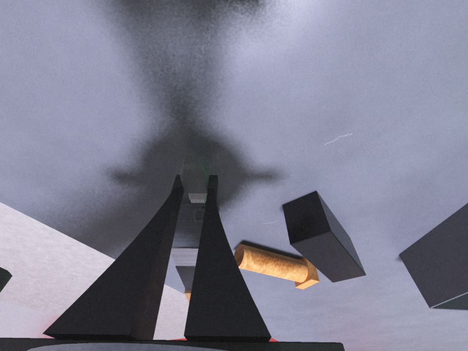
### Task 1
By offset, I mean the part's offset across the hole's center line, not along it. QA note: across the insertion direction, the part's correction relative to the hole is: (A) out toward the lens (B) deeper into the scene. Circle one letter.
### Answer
B
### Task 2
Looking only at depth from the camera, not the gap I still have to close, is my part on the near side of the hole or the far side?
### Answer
It's on the near side.
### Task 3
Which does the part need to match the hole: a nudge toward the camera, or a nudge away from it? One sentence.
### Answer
It needs a nudge away from the camera.
